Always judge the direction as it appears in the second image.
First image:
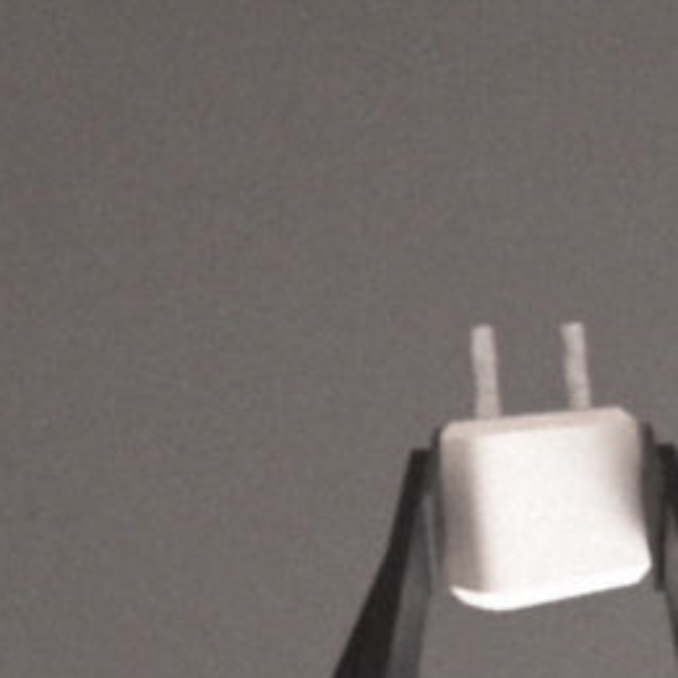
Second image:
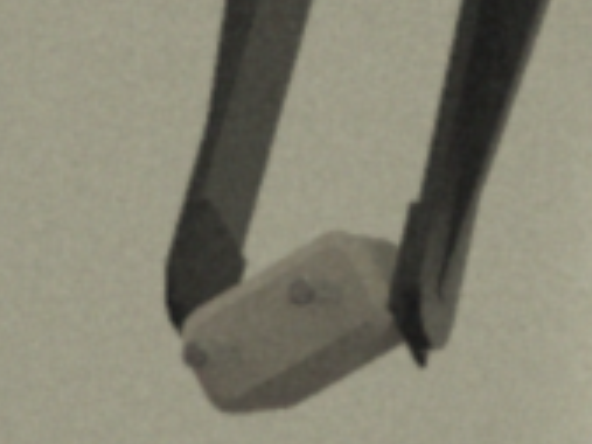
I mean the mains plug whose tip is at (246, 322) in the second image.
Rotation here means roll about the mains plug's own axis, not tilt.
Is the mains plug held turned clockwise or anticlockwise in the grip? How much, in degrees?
anticlockwise, 31.4°
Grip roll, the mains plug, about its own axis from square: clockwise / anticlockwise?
anticlockwise
